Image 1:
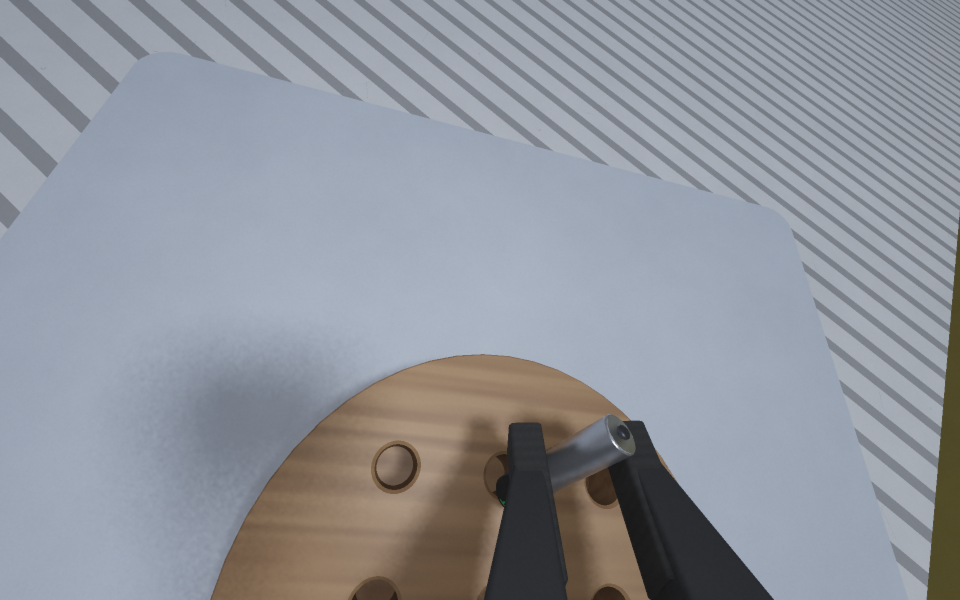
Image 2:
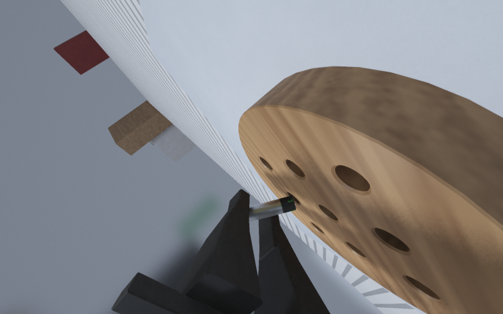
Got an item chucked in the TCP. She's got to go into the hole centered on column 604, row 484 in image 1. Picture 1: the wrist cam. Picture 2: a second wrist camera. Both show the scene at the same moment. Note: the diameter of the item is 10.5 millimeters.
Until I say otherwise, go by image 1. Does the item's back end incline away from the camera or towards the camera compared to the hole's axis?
Away

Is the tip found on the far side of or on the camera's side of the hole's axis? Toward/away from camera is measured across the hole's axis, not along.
Camera's side

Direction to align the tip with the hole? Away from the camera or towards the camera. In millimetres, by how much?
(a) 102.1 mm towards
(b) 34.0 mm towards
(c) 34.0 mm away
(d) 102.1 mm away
c

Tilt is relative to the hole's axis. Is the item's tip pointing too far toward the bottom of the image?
Yes

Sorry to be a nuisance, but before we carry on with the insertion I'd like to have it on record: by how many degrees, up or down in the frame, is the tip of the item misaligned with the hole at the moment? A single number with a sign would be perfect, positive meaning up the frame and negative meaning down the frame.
-24°

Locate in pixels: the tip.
x=508, y=493

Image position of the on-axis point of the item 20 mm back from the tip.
x=553, y=469

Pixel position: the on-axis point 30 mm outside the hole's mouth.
x=664, y=490

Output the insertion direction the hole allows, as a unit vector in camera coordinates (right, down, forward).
[-0.23, 0.39, 0.89]

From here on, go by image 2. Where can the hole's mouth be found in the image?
x=265, y=164

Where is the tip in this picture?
x=294, y=202

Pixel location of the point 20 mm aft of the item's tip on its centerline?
x=266, y=209

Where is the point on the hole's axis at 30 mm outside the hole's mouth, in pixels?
x=233, y=195

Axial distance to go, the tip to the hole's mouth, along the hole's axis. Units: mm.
2.7 mm

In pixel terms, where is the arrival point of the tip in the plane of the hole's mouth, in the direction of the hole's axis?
x=296, y=199

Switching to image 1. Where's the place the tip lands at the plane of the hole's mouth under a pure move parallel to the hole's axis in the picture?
x=505, y=492

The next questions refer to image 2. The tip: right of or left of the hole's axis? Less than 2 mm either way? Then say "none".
Right

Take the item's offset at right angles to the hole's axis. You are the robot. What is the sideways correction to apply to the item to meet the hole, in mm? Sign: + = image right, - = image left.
-32.6 mm

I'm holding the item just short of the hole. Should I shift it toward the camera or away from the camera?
I should shift it toward the camera.

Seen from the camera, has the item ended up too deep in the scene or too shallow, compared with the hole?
Too deep
